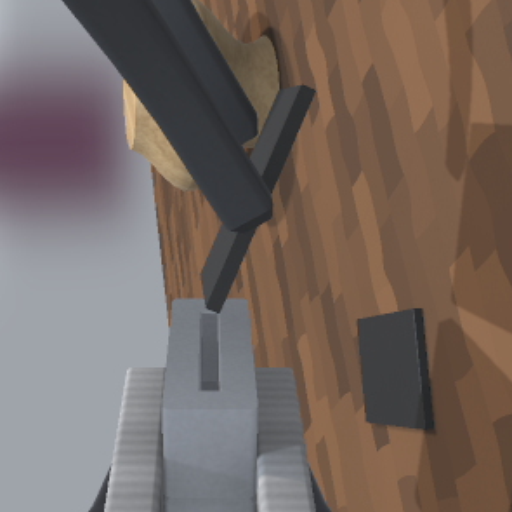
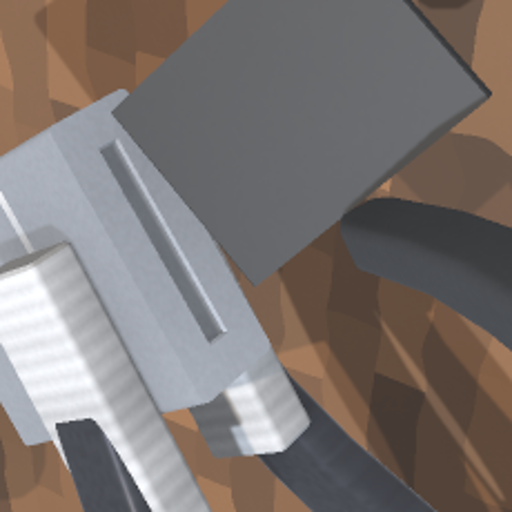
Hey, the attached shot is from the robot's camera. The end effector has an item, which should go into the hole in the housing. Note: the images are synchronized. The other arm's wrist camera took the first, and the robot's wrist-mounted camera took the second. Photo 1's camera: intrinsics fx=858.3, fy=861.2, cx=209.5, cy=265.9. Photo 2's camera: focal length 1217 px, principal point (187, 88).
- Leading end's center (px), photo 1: (208, 293)
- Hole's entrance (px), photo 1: (210, 347)
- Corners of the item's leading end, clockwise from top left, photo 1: (199, 275), (211, 280), (219, 314), (205, 308)
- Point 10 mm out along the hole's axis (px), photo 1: (210, 284)
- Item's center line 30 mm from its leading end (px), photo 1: (290, 102)
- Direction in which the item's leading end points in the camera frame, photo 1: [-0.39, 0.91, 0.14]
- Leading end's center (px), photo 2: (184, 197)
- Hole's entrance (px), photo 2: (163, 241)
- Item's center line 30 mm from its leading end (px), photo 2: (393, 14)
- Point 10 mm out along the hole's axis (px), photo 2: (219, 217)
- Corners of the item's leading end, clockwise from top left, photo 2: (109, 112), (118, 109), (260, 282), (254, 288)
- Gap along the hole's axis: 7.1 mm
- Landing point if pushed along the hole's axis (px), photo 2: (146, 214)
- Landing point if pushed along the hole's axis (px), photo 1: (208, 336)
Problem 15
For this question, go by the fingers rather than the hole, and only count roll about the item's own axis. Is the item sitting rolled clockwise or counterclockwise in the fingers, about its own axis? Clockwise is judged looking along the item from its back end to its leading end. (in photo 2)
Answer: Clockwise
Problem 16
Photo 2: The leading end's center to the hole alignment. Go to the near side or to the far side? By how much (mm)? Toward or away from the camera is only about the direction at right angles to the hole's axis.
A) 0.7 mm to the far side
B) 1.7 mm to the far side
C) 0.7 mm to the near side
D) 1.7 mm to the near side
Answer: A
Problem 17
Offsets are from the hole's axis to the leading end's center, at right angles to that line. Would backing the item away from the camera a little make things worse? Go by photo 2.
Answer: No
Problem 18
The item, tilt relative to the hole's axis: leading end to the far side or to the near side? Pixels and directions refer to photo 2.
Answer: Near side
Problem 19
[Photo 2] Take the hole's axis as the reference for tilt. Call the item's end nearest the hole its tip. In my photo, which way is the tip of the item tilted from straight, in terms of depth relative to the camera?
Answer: Toward the camera
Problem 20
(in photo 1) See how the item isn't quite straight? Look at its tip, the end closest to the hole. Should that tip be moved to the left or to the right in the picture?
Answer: Right
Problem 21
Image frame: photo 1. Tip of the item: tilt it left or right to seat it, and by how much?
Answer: Right by 23°
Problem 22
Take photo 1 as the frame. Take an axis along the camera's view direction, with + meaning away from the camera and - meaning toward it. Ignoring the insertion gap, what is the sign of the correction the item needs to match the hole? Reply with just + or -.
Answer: -
